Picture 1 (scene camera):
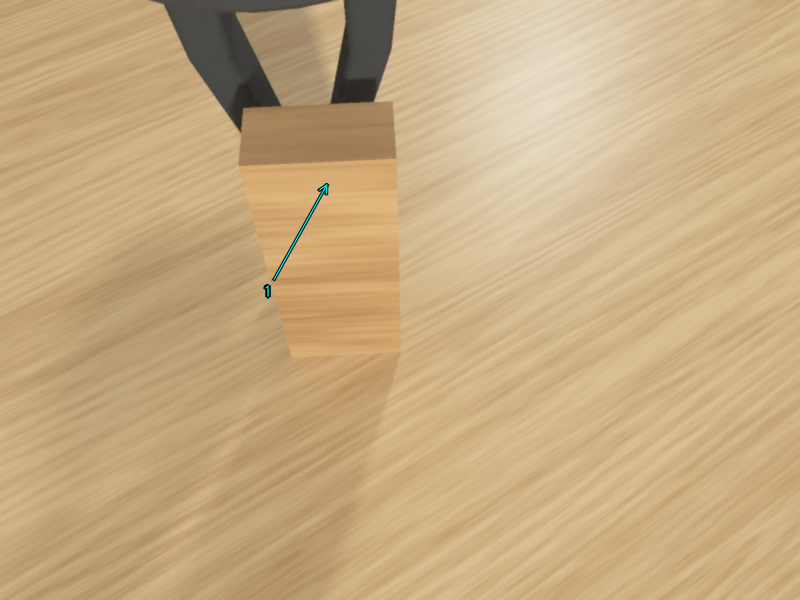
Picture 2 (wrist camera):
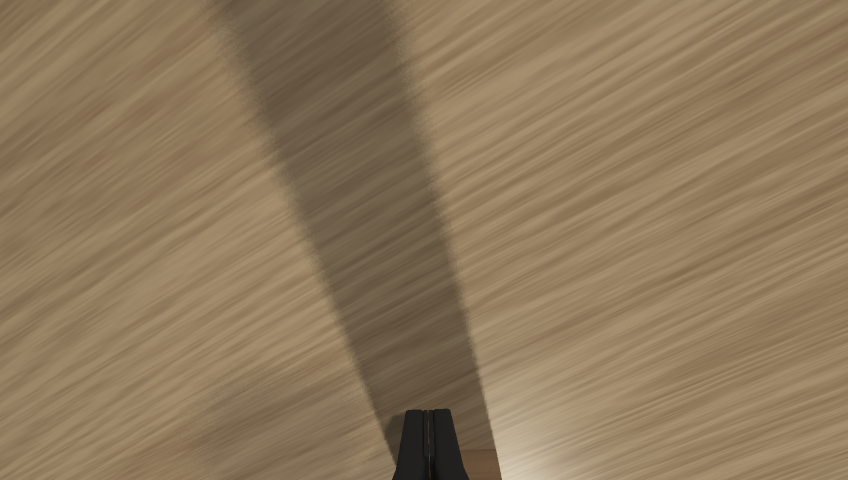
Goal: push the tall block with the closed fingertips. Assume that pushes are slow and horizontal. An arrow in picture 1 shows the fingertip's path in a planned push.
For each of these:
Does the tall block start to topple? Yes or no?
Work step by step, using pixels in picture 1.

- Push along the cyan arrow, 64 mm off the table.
Center of mass: [334, 249]
Path: [274, 279] to [326, 184]
The push is 64 mm up, and the edge of the base is 10 mm past the center of mass.
Tipping takes table friction over about 0.2, and most tables have more.
Answer: Yes
